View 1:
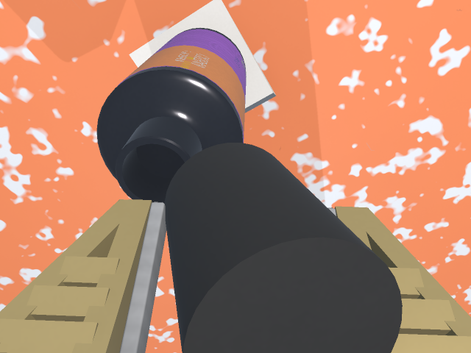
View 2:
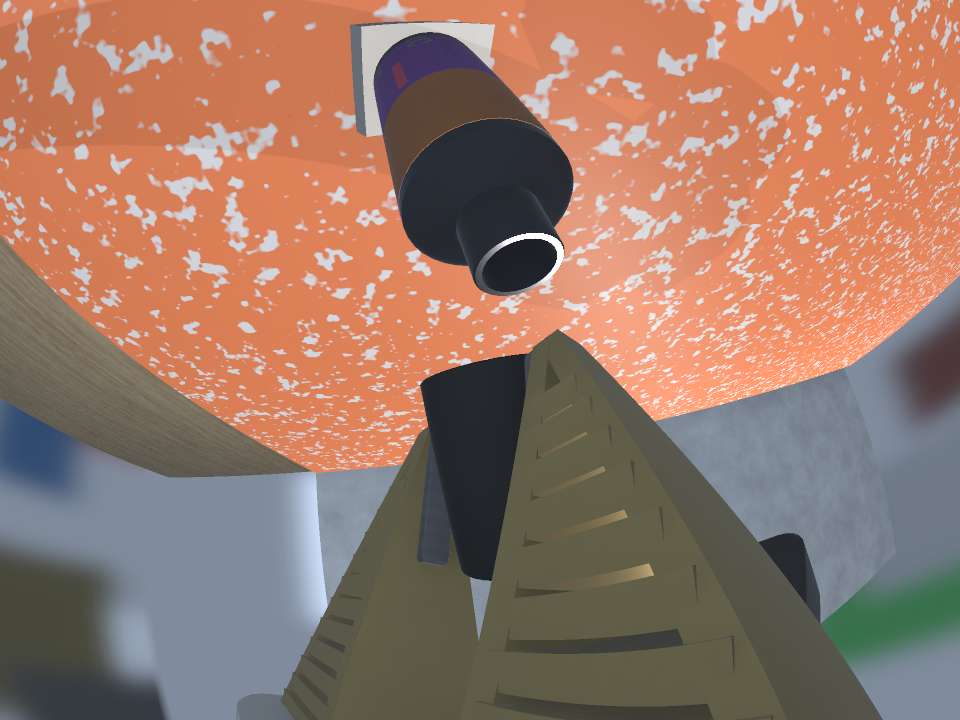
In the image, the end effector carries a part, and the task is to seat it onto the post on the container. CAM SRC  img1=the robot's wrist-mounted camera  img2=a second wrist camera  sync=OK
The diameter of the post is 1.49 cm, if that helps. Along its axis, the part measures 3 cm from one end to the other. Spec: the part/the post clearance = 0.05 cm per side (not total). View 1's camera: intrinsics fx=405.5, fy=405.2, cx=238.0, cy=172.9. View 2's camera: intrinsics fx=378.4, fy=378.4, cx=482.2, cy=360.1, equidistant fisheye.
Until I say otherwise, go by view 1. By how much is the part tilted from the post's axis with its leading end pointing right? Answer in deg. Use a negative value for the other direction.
-12
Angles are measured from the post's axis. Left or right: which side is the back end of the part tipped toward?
Right
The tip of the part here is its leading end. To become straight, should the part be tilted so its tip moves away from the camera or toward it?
It should be tilted so its tip moves toward the camera.
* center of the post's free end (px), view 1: [155, 174]
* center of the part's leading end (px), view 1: [230, 205]
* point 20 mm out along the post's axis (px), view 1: [125, 239]
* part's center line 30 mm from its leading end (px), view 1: [296, 336]
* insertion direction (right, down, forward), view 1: [0.03, -0.45, 0.89]
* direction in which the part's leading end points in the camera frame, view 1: [-0.22, -0.33, 0.92]
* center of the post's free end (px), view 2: [520, 266]
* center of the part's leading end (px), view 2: [483, 371]
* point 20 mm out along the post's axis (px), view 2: [570, 384]
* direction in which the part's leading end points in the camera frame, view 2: [-0.21, -0.96, 0.17]
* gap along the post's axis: 10.2 mm
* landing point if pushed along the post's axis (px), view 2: [467, 319]
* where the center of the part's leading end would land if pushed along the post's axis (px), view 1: [232, 175]
